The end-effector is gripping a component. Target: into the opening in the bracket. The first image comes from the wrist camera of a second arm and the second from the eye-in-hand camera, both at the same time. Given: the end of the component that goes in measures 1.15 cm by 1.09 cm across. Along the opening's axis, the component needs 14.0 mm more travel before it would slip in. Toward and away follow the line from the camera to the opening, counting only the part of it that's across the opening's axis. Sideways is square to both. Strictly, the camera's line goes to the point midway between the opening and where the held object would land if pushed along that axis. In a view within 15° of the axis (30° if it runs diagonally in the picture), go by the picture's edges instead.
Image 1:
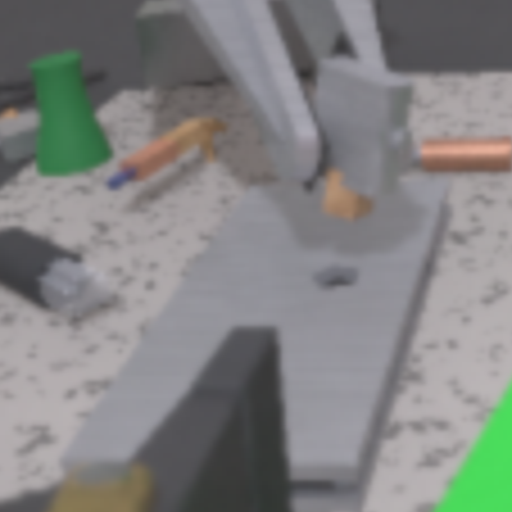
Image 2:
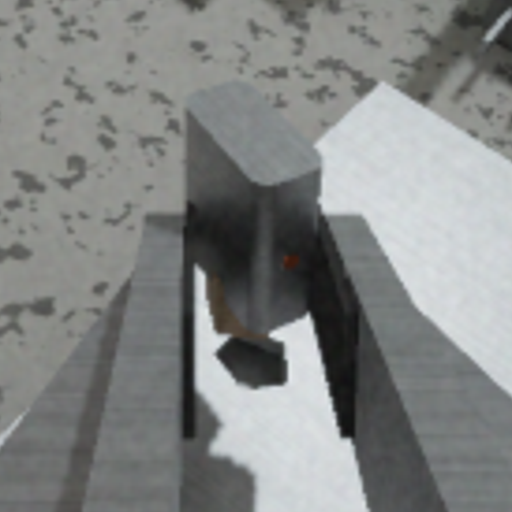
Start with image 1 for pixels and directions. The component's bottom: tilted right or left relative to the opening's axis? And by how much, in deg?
14.0° left
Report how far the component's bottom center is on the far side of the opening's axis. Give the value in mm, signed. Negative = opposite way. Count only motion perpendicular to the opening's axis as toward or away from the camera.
4.2
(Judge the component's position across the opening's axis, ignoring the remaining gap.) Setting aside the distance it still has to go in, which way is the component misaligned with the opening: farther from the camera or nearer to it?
Farther
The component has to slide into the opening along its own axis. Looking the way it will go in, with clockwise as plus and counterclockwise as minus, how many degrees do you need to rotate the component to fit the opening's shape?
-26.2°
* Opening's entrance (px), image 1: (336, 276)
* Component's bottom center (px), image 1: (345, 209)
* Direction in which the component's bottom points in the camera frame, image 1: [-0.17, 0.83, 0.53]
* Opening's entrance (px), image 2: (254, 359)
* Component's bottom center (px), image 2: (244, 312)
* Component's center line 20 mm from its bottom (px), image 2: (248, 205)
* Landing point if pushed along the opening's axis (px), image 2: (221, 368)
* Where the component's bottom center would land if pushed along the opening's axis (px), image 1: (352, 266)
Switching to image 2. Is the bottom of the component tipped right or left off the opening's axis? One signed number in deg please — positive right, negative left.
14.0
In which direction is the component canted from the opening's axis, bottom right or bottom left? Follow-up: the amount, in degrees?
14.0° right
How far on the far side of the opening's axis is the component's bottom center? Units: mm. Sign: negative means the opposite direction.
-4.1
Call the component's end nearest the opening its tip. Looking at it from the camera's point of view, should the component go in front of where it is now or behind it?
behind
